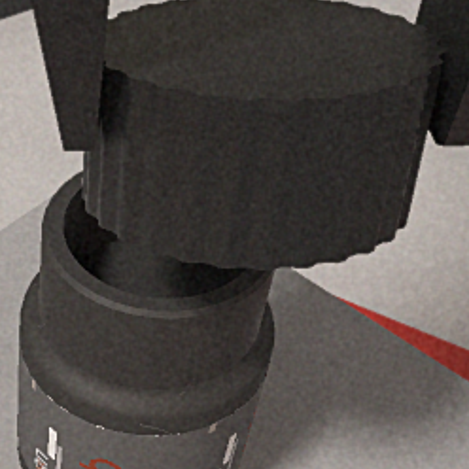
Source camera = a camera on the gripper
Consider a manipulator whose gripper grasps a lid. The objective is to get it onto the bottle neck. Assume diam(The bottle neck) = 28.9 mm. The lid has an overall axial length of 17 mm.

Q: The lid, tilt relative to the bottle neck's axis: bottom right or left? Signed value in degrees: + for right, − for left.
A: +4

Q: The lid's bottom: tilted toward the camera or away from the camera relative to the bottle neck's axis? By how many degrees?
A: toward, 17°

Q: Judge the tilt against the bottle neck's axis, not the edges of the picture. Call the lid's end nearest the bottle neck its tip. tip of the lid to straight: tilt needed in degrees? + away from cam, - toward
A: +17°

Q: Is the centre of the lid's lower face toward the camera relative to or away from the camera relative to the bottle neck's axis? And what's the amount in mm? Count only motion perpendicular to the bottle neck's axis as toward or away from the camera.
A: toward, 6 mm

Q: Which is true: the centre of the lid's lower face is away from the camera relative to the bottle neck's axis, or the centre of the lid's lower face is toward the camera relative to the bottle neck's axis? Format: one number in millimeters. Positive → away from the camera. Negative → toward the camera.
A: -6
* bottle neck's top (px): (160, 227)
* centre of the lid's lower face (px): (241, 196)
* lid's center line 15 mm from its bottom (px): (259, 57)
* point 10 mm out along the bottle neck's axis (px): (170, 162)
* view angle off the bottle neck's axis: 48°

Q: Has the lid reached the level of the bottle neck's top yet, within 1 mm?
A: no
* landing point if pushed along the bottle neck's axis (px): (225, 269)
